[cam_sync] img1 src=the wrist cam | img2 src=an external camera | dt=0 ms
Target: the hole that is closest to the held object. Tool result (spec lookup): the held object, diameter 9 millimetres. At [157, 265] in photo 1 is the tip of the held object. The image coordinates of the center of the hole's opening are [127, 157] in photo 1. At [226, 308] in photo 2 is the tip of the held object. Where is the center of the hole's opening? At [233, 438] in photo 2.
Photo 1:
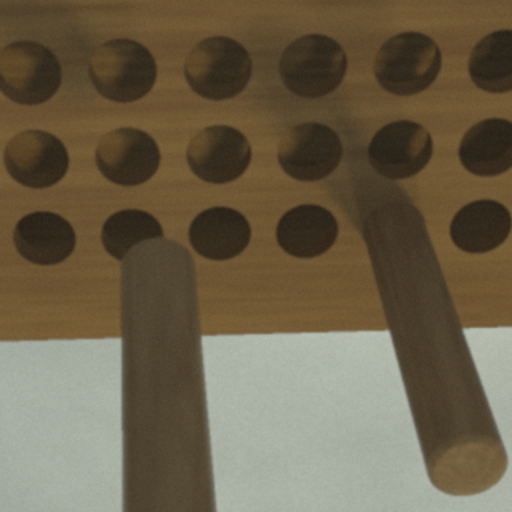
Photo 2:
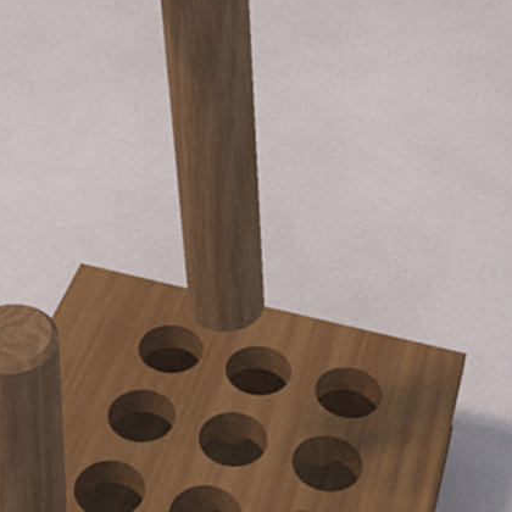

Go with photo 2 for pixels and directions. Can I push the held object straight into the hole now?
Not yet. Swing the held object's rear end 4.9° right, pivoting on its leading end. Shift the held object 1.6 mm right and 4.0 mm away from the camera. Then push it straight in.
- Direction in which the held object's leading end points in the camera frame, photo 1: [-0.06, -0.63, 0.78]
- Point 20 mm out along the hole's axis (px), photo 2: [239, 332]
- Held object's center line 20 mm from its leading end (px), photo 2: [217, 180]
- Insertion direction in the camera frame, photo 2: [-0.02, 0.81, 0.59]
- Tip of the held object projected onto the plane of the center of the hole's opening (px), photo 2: [219, 462]
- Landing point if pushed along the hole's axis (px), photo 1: [158, 160]
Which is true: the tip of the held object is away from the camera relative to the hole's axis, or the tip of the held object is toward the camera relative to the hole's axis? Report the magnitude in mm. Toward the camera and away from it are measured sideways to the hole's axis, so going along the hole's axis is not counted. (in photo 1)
Away, 0.3 mm
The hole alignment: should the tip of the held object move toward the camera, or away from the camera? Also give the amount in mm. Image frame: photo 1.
Toward, 0.3 mm
